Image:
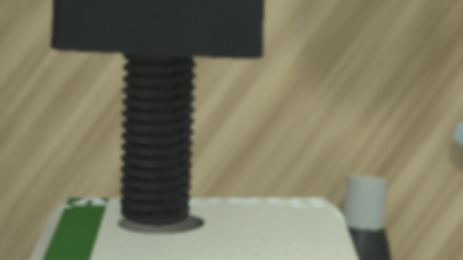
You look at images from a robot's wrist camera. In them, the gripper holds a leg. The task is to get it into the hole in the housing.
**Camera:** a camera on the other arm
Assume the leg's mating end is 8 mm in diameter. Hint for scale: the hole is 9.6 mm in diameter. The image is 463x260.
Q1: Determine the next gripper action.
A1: Tilt the leg's rear end 2° left and 7° away from the camera, pivoting on its tip. Move the leg 0.7 mm right and 1.7 mm toward the camera. Then slide it straight in.
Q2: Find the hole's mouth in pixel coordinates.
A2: (161, 222)
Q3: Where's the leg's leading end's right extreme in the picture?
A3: (189, 214)
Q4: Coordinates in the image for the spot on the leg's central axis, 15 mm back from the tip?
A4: (159, 83)
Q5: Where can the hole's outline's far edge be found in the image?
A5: (160, 212)
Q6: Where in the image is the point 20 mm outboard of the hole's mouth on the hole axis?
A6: (159, 41)
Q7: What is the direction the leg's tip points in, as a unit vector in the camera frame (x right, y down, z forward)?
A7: [-0.04, 0.94, 0.34]
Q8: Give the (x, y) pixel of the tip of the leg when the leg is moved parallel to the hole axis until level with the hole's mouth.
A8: (154, 218)
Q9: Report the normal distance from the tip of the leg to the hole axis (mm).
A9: 1.9
